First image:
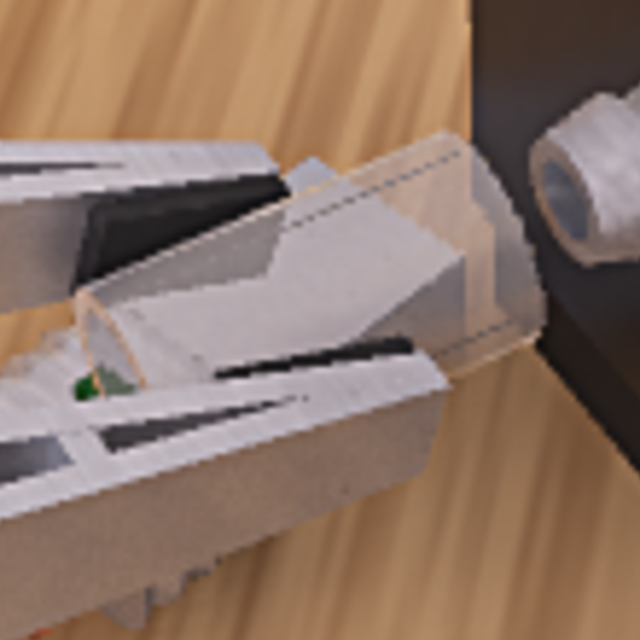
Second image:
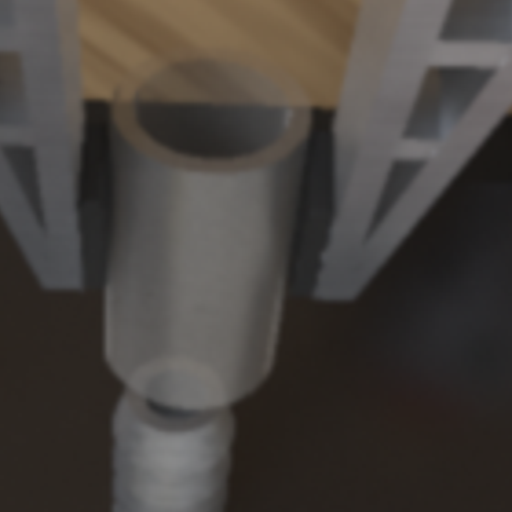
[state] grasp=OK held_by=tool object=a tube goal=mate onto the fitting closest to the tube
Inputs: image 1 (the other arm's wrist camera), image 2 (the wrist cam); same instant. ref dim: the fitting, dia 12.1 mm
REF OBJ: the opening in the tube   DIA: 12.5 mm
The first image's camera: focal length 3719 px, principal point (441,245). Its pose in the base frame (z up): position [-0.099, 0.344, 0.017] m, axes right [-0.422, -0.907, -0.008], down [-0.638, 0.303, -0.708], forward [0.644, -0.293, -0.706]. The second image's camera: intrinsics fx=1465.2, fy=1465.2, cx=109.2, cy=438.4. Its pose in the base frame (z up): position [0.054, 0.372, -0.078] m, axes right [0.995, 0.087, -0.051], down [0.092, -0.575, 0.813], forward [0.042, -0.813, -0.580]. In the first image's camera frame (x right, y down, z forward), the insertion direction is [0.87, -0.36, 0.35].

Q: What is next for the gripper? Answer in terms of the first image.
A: Tilt the tube's rear end 3° toward the viewer, pivoting on its leading end. Move the tube 1.8 mm toward the viewer. Then push it straight on.
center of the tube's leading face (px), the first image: (489,235)
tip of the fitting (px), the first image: (565,201)
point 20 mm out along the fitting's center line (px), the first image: (312,306)
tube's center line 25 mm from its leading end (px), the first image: (166,378)
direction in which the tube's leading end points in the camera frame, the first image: [0.87, -0.39, 0.30]
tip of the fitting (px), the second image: (175,394)
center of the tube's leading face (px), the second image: (189,346)
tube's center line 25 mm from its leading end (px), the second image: (208,138)
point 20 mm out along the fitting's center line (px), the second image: (183,252)
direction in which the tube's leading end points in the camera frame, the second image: [-0.02, 0.63, 0.78]
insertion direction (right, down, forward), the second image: [0.00, 0.58, 0.81]
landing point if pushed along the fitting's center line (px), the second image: (186,382)
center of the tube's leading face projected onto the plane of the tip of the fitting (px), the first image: (557,207)
